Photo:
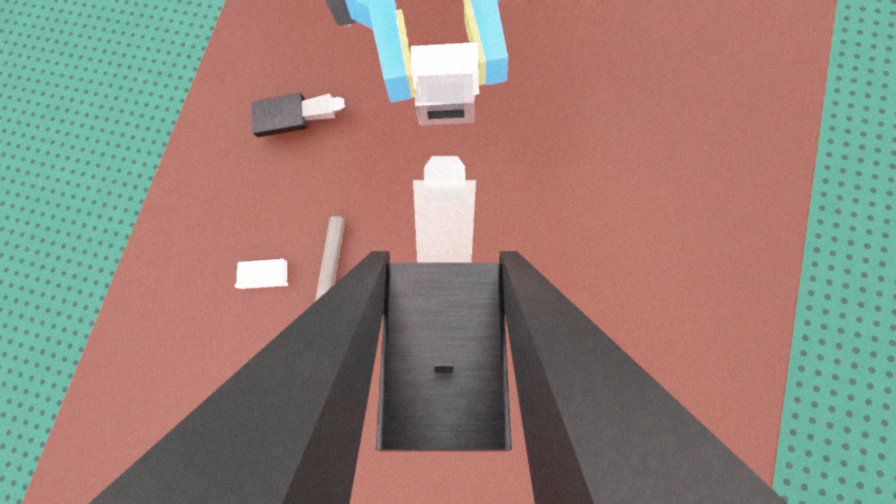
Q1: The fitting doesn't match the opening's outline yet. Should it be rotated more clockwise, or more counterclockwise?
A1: It should be rotated more counterclockwise.
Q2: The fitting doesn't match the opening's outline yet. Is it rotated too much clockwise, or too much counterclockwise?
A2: It's rotated too much clockwise.
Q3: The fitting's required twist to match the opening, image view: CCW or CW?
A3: CCW
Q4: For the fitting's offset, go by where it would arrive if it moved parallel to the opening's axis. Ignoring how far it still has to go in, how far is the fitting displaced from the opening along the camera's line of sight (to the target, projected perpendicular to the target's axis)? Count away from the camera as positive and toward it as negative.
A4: -3.3 mm
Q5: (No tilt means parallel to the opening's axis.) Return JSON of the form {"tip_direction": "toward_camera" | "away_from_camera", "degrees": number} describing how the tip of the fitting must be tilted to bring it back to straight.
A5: {"tip_direction": "toward_camera", "degrees": 2}
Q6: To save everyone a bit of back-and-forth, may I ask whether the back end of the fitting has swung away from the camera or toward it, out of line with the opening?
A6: Toward
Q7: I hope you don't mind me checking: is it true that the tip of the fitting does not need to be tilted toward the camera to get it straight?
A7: No
